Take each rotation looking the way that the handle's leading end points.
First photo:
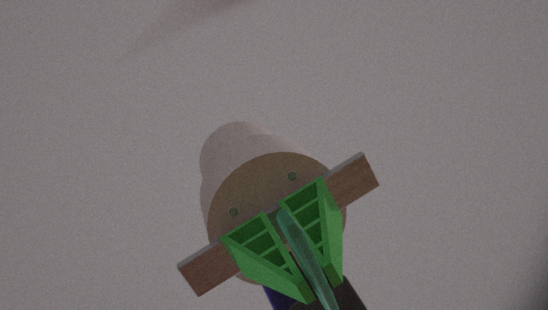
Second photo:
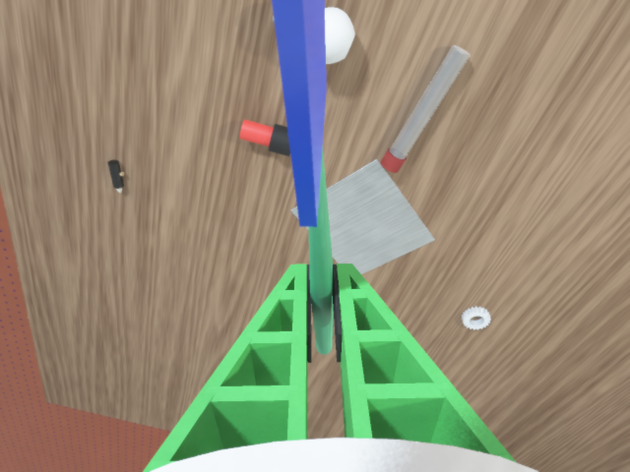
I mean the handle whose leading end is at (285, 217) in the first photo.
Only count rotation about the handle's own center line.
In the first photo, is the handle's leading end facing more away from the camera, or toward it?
toward
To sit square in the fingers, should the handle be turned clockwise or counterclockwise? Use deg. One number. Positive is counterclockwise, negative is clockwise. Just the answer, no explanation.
4
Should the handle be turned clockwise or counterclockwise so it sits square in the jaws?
counterclockwise
